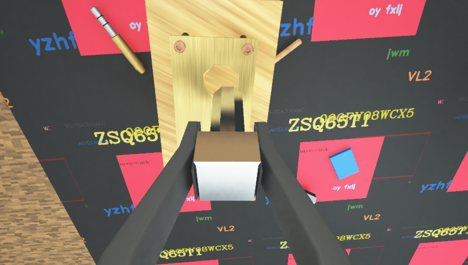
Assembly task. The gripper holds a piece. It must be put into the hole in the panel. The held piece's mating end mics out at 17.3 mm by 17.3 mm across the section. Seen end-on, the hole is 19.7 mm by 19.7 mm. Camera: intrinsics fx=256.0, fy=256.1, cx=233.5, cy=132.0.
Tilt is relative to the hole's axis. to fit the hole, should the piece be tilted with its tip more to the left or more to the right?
left
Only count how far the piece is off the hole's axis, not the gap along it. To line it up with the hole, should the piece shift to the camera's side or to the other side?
the camera's side
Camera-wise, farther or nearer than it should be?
Farther
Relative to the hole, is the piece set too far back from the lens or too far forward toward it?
Too far back from the lens, 9.4 mm.
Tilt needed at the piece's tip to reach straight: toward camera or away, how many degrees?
Away, 11°
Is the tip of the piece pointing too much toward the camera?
Yes
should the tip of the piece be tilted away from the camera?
yes
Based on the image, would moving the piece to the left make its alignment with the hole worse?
No
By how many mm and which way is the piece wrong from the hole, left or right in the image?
3.3 mm right
